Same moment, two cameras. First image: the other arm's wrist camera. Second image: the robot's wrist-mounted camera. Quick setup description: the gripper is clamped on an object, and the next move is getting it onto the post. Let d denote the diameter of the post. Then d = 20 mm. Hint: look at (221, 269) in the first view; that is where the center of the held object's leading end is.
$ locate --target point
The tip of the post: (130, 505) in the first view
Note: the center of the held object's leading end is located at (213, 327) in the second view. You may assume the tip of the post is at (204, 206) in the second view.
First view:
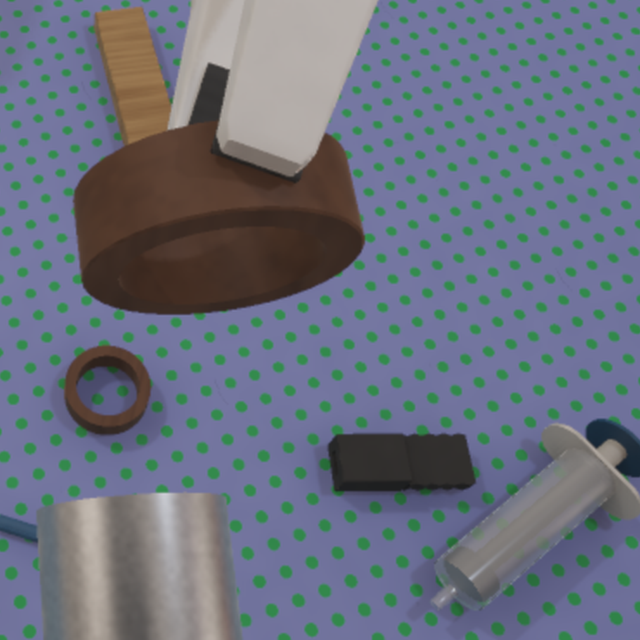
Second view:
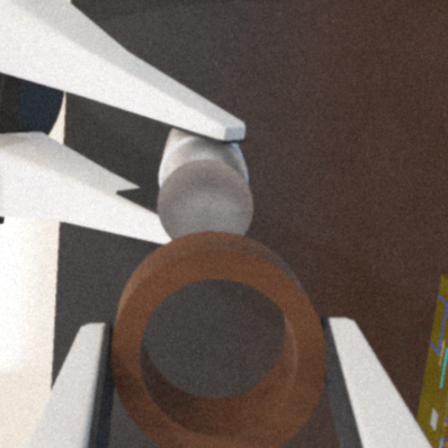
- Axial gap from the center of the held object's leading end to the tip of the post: 26.3 mm
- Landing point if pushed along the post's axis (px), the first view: (250, 499)
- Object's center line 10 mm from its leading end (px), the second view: (218, 355)
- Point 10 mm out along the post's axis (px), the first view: (122, 411)

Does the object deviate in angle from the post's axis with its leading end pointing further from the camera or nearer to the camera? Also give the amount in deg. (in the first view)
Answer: Nearer, 2°

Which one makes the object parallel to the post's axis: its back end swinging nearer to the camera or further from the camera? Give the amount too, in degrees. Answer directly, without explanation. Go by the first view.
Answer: Nearer, 2°
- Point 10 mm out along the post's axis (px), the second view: (205, 220)

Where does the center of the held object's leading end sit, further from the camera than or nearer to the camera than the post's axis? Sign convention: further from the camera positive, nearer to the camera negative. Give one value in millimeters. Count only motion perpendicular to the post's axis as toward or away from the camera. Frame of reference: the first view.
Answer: 3.8

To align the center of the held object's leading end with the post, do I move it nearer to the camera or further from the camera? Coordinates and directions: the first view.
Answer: Nearer

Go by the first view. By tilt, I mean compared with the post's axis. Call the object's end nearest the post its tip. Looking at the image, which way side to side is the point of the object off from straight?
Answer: Right

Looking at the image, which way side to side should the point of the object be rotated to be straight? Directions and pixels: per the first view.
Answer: Left
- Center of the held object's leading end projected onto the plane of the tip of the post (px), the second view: (210, 269)
